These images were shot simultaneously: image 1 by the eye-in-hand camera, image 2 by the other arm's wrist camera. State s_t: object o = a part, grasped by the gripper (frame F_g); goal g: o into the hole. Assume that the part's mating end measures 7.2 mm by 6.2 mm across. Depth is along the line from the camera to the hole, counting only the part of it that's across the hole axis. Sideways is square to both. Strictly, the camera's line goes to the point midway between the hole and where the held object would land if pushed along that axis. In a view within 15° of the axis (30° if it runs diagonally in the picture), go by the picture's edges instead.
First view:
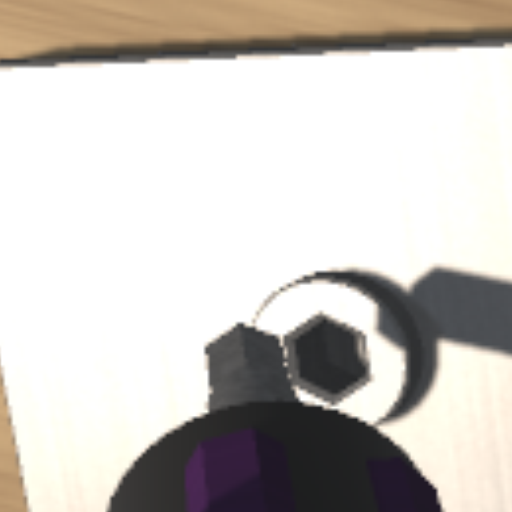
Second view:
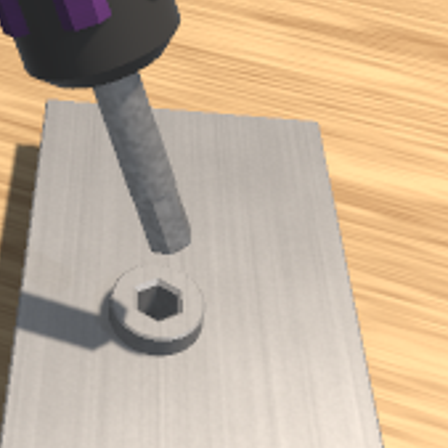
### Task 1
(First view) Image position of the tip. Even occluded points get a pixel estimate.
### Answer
[246, 358]
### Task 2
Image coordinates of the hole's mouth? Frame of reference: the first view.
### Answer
[327, 359]
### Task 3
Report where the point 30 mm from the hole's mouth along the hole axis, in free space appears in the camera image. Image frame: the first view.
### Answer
[196, 430]
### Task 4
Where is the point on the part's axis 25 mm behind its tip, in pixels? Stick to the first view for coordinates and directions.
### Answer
[266, 486]
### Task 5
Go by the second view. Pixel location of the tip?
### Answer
[172, 243]
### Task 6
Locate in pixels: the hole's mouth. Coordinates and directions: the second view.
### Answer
[158, 299]
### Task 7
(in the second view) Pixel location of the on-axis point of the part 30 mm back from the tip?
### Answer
[112, 70]
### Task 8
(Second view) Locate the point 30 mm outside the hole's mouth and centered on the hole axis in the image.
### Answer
[178, 166]
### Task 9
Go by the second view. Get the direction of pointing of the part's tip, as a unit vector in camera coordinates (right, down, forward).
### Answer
[0.32, 0.90, 0.30]
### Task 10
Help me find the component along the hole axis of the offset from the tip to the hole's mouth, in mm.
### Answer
17.3 mm
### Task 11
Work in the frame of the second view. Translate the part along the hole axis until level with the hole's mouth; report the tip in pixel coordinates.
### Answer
[160, 317]
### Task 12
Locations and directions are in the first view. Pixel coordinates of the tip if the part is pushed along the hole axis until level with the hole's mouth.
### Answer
[317, 323]
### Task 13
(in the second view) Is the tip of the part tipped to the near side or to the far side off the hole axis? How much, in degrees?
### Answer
Near side, 12 degrees
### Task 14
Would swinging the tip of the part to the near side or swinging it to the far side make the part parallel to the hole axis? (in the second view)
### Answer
Far side
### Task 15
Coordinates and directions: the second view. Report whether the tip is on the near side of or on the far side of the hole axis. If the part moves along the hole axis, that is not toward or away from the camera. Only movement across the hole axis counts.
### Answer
Near side
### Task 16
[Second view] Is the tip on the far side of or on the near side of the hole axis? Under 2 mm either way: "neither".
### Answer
Near side
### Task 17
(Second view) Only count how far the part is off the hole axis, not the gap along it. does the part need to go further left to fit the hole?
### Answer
yes
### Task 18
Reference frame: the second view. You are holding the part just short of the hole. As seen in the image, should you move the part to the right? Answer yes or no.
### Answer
No
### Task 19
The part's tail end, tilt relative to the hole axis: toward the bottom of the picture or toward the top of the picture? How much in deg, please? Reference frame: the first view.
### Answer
Down, 22 degrees
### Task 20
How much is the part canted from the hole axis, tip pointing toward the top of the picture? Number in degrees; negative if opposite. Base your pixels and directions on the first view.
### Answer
22
